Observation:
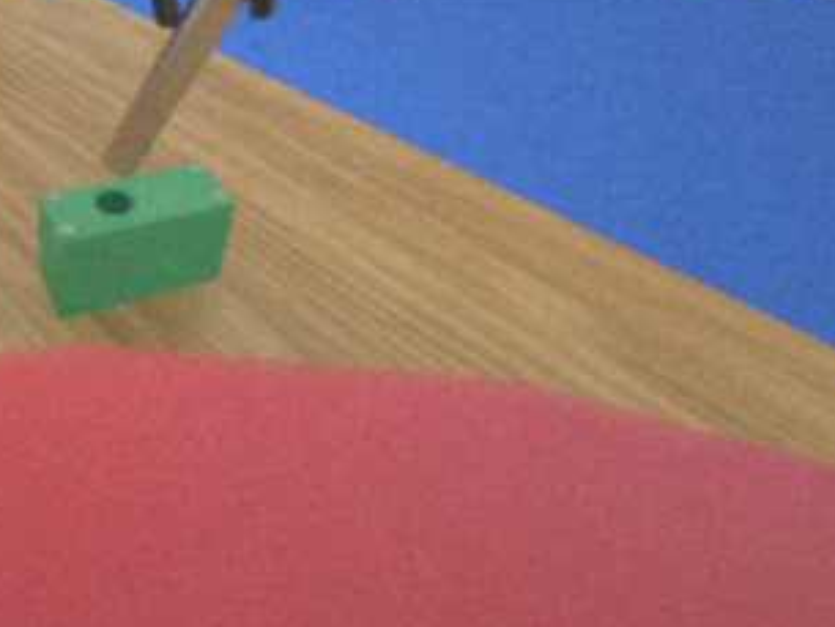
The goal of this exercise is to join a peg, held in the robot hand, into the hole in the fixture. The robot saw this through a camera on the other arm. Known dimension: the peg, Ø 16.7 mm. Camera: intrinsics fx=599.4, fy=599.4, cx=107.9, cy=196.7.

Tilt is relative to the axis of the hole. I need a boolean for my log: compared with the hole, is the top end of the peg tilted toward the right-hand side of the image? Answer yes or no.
yes

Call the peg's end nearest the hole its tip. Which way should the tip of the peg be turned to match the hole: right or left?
Right

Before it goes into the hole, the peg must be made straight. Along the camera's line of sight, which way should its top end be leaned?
Away from the camera
